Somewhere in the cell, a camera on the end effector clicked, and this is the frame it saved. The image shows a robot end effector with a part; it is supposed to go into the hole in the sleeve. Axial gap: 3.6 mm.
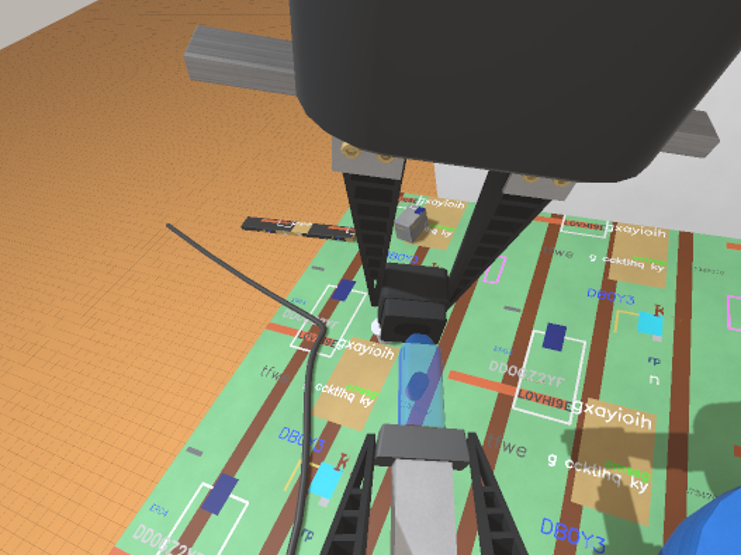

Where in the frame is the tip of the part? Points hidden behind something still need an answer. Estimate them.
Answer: (419, 336)
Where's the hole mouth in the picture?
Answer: (412, 330)
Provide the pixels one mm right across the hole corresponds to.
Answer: 2.7
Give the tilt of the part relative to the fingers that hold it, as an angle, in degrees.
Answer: 25.6 degrees
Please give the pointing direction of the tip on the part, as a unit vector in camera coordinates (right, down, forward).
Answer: [-0.01, -0.82, 0.58]
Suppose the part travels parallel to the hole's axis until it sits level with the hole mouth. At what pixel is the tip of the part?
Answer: (419, 328)
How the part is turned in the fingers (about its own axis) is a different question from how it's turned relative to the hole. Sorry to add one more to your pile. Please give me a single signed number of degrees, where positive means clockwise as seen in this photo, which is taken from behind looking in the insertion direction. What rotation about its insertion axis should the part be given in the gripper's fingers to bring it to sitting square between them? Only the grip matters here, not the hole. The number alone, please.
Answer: -14.1
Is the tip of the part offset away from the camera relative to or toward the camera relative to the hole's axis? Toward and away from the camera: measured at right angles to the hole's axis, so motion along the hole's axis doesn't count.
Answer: toward
